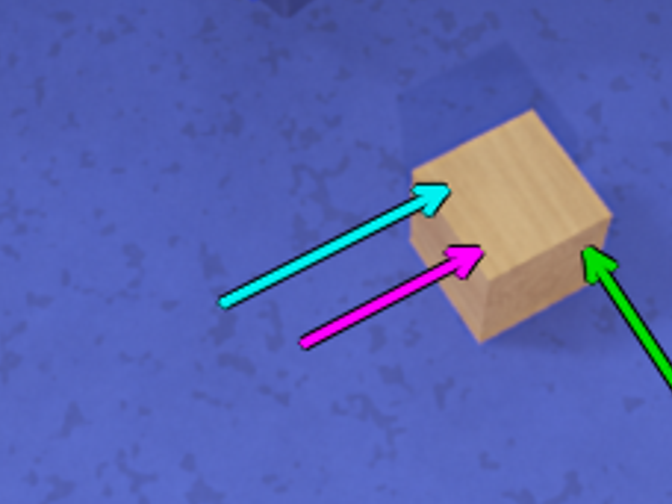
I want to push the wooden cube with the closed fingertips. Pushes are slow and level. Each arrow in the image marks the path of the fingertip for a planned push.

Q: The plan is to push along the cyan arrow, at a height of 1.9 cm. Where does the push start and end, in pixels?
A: From (223, 303) to (443, 190)

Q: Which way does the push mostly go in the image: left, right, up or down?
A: right

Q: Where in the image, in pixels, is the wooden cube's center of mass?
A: (505, 228)

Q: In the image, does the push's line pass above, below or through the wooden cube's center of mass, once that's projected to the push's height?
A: Above it

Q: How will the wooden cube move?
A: It slides, and turns clockwise by about 15° (seen from above).
